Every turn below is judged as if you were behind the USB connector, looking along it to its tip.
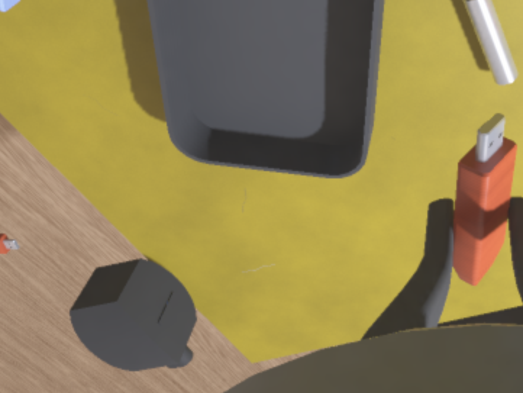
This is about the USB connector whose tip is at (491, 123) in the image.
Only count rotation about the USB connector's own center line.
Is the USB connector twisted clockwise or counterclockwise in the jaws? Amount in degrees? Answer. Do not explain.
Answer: counterclockwise, 32°
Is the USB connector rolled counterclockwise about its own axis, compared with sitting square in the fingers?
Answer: yes
